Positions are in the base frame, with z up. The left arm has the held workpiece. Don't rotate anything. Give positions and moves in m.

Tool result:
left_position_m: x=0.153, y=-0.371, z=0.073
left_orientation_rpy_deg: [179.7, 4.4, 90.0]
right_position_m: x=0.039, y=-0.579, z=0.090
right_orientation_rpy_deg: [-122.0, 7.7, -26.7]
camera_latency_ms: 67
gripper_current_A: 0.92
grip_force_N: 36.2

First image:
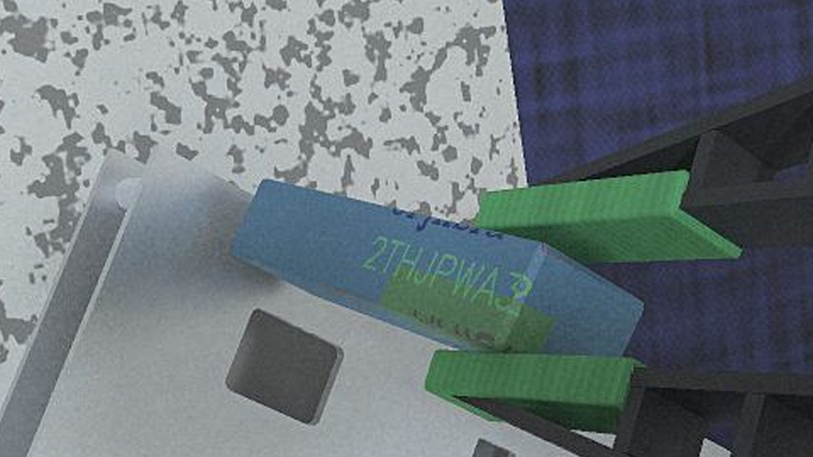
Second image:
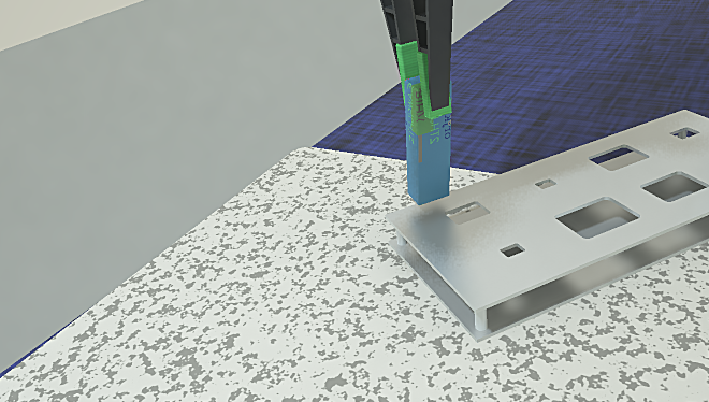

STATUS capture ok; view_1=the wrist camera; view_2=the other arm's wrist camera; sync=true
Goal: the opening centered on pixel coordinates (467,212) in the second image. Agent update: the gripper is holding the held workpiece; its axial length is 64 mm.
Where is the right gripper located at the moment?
x=0.039, y=-0.579, z=0.090
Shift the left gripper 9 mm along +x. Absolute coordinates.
x=0.162, y=-0.371, z=0.073
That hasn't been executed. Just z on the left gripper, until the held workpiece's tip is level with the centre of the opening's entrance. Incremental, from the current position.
x=0.000, y=0.000, z=-0.006
